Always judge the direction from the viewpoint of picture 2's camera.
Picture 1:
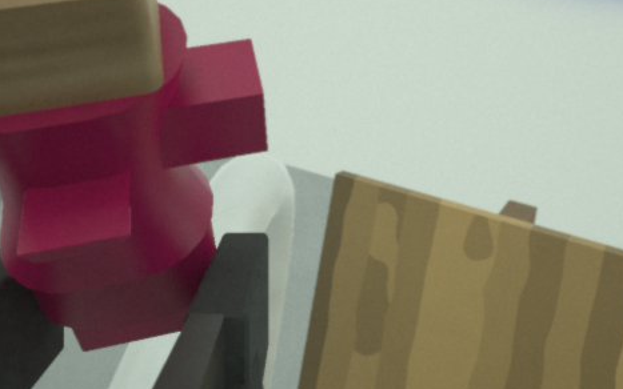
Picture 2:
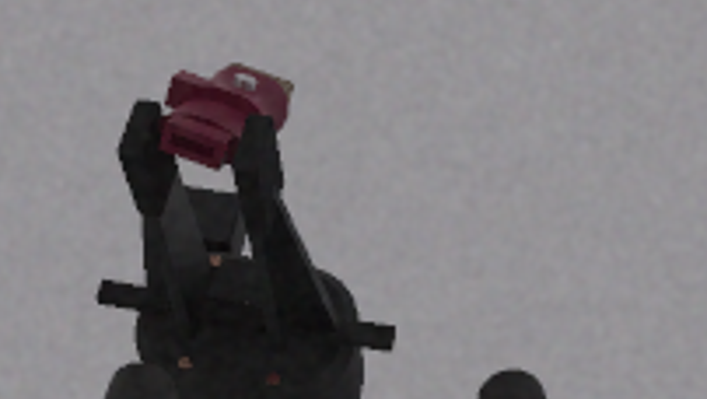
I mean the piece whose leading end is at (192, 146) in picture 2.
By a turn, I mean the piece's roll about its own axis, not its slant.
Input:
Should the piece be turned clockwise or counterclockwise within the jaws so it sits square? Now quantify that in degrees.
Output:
13 degrees counterclockwise
